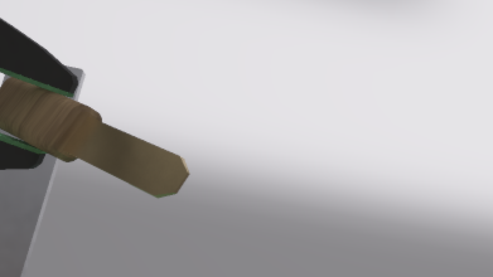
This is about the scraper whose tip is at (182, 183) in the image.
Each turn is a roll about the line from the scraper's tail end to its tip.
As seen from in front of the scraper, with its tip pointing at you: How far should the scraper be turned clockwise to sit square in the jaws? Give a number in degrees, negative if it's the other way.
-13
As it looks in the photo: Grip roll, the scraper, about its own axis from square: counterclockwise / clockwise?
Clockwise
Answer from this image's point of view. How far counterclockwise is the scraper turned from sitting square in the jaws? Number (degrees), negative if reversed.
-13
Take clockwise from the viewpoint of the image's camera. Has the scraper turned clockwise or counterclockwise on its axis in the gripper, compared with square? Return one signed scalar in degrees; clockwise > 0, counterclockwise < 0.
+13
